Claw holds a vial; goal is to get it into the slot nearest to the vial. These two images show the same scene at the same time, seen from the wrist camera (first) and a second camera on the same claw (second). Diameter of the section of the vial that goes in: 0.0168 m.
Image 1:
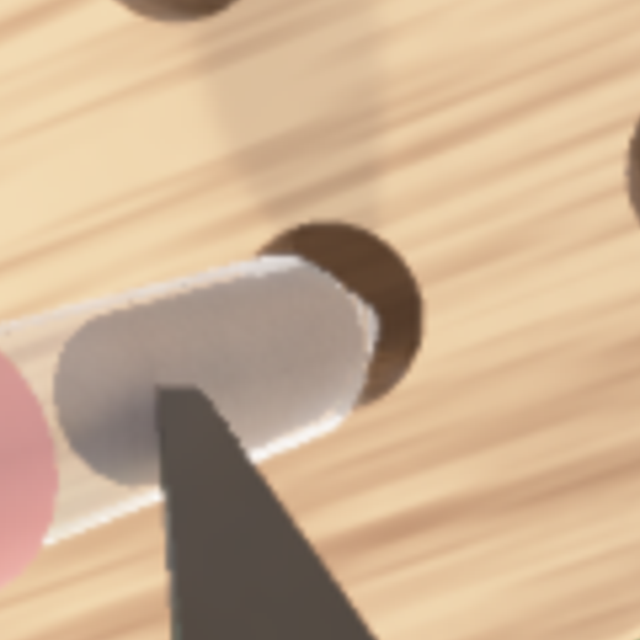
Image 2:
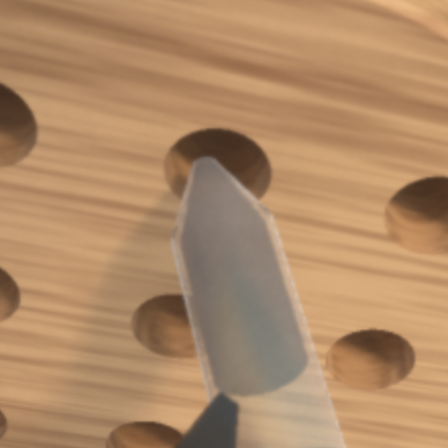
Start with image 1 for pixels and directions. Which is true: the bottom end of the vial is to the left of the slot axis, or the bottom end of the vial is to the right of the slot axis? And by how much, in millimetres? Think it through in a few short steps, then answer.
Tip at [357, 324], slot at [328, 317]
Gap along the axis ≈ 0.8 mm
Pushed straight in, it lands at [358, 323]
Its miss has a component of 30.8 px to the right
Scale that way ≈ 10.47 px/mm
Offset = 30.8 / 10.47 = 2.9 mm
Final answer: Right, 2.9 mm
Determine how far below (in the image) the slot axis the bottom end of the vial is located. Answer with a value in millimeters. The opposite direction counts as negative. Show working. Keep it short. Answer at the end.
Tip at [357, 324], slot at [328, 317]
Gap along the axis ≈ 0.8 mm
Pushed straight in, it lands at [358, 323]
Its miss has a component of 4.5 px toward the bottom of the picture
Scale that way ≈ 10.44 px/mm
Offset = 4.5 / 10.44 = 0.4 mm
Final answer: +0.4
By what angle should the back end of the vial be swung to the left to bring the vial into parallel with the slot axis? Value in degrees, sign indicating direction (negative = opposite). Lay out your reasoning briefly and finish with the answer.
Tip at [357, 324]
50 mm back along its center line: [69, 418]
If it were straight, that would be at [265, 431]
The difference has a component of 202.8 px to the left
At about 12.88 px/mm, that's 202.8 / 12.88 = 15.7 mm
Its back end leans asin(15.7 / 50) = 18° that way, so its tip points to the right
Final answer: -18
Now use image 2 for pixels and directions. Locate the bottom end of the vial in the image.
[204, 165]
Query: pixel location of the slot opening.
[217, 172]
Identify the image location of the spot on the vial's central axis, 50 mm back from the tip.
[275, 421]
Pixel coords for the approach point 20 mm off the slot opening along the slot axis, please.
[210, 250]
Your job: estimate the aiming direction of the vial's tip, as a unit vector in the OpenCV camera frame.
[-0.28, -0.78, 0.56]
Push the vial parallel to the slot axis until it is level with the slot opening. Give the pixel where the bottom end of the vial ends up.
[204, 162]
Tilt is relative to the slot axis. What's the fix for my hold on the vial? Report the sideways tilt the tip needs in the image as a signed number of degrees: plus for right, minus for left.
16°
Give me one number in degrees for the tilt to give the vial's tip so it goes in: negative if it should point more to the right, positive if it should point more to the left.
-16°
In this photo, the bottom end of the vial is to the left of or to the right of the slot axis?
Left
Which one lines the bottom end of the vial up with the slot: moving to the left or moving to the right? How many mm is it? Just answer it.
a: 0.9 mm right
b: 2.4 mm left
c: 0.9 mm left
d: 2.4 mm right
d
